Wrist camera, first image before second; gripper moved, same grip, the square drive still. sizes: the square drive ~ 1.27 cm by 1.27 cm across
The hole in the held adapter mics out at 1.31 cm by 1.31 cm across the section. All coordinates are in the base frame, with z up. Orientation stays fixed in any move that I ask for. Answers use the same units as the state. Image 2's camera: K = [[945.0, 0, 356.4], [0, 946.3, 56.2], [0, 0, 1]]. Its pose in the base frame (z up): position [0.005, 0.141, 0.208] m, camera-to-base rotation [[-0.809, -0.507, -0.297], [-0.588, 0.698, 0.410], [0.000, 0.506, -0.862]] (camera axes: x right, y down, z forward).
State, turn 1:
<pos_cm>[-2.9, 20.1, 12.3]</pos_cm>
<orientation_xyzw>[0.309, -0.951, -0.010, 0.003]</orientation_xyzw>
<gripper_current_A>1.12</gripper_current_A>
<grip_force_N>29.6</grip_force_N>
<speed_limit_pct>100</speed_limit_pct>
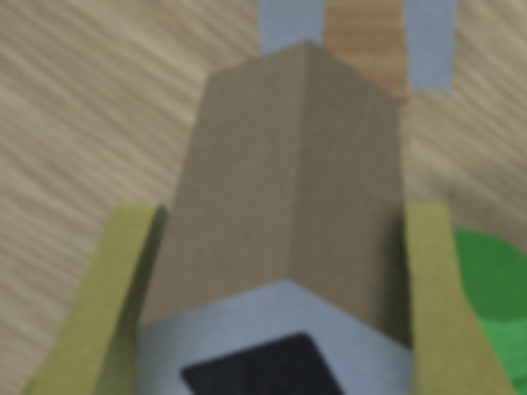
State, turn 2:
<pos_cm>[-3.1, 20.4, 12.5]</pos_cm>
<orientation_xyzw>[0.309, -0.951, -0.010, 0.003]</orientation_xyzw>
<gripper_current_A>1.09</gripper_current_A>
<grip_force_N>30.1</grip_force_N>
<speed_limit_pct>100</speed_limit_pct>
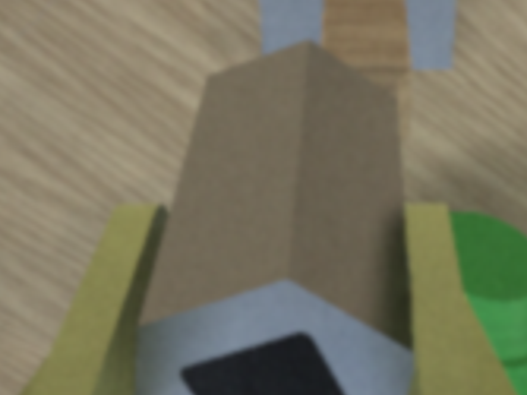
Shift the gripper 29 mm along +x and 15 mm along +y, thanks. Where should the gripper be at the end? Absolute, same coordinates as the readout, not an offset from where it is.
[-0.2, 21.9, 12.5]
